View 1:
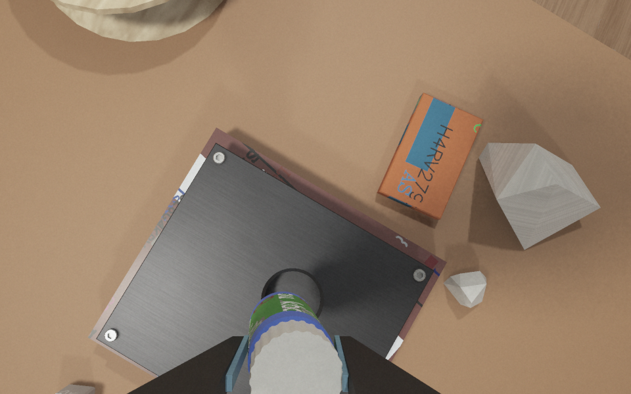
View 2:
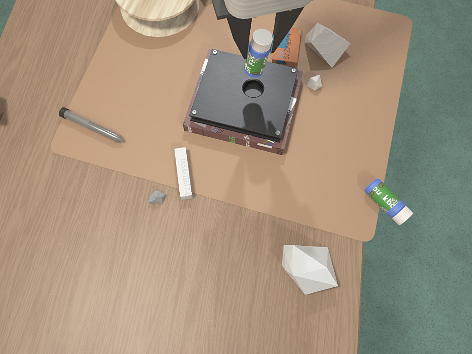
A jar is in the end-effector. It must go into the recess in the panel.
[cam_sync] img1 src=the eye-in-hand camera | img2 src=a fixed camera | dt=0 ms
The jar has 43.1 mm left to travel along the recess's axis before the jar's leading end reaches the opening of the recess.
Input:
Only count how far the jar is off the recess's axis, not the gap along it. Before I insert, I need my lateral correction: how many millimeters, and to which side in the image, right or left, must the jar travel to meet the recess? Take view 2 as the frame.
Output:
1.9 mm, right

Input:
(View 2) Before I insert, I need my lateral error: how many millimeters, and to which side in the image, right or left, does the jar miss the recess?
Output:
1.9 mm, left

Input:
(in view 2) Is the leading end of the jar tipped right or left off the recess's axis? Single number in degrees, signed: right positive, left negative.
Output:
-6

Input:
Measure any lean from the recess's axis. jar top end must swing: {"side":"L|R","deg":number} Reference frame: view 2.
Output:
{"side":"L","deg":6}

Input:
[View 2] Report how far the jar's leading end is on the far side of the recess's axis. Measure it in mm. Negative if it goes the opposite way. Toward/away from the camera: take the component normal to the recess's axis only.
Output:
-2.3

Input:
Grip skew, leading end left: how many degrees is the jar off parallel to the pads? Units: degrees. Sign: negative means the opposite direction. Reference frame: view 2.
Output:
7

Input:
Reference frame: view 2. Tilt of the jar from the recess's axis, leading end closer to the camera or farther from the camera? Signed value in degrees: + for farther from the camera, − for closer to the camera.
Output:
-2

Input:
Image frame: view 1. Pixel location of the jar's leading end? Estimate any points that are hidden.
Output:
(281, 322)

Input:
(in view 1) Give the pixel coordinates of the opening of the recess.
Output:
(292, 299)

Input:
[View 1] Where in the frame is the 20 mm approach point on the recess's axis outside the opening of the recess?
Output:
(291, 307)

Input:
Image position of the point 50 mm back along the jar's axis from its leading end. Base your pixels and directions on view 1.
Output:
(293, 365)

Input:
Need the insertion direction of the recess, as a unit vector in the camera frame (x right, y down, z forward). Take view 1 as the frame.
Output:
[-0.02, 0.07, 1.00]

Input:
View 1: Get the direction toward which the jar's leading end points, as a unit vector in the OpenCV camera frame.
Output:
[-0.14, 0.06, 0.99]

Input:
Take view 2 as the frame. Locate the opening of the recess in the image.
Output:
(253, 88)

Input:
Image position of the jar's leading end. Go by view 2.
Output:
(253, 70)

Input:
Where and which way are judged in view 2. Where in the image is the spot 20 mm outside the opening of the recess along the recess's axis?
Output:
(254, 79)

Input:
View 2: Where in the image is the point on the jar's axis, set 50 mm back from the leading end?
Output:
(261, 43)

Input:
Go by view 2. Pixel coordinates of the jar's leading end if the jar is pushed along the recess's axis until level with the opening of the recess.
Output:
(251, 89)

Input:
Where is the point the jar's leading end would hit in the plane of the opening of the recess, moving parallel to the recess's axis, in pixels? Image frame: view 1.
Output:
(286, 302)

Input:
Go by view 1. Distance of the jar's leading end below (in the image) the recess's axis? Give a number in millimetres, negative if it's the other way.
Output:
1.4

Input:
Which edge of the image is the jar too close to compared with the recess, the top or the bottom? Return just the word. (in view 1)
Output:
bottom

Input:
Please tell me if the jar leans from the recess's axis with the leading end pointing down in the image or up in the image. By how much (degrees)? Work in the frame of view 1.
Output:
0°

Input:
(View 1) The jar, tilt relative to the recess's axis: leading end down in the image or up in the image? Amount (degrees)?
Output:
0°
